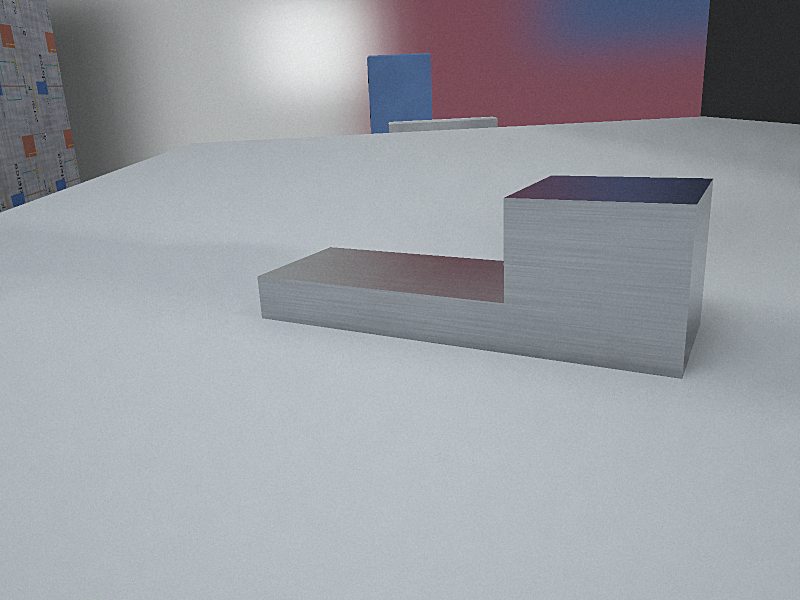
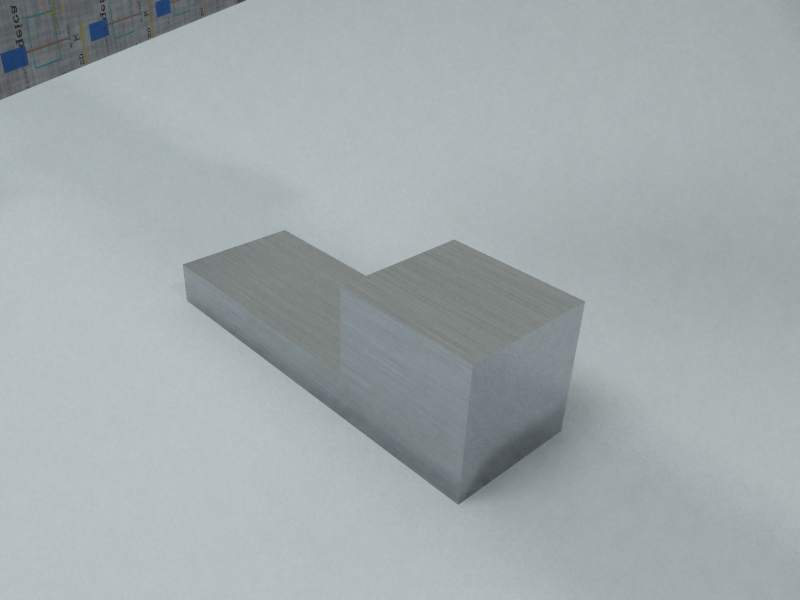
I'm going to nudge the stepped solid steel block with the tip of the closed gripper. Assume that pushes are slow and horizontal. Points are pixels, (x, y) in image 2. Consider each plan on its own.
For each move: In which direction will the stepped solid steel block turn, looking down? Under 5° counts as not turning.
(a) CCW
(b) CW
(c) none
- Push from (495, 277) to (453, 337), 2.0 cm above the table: b
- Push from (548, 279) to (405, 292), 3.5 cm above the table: c
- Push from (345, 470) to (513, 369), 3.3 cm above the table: a
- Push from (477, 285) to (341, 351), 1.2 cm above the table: a
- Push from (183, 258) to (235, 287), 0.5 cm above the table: c
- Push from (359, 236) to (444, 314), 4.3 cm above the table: c
